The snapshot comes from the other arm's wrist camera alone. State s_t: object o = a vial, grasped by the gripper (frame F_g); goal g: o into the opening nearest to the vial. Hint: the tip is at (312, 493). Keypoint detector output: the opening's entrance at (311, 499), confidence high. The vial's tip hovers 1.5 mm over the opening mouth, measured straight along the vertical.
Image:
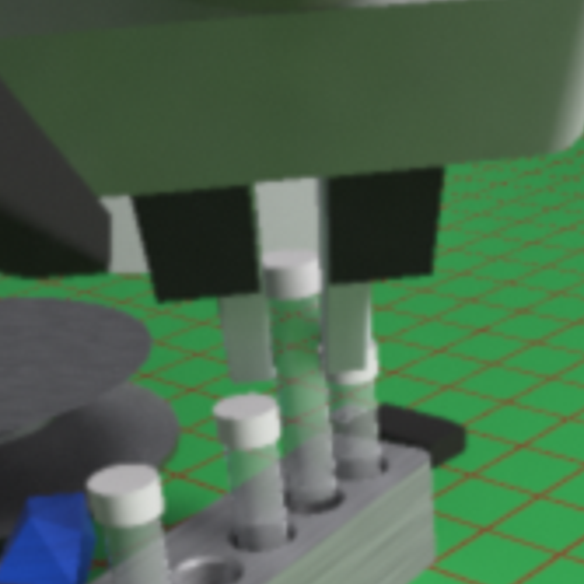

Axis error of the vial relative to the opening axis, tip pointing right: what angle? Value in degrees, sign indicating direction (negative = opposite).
0
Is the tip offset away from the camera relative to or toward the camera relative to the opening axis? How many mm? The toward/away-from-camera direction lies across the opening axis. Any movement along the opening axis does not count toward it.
Away, 0.1 mm
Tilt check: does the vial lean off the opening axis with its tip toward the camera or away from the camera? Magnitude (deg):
Toward, 1 degree
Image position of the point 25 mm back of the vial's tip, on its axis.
(301, 390)
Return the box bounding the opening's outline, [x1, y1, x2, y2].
[282, 486, 341, 513]
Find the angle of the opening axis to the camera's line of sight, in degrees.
64 degrees
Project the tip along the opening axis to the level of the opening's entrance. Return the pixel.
(313, 499)
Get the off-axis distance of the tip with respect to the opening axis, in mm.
0.3 mm
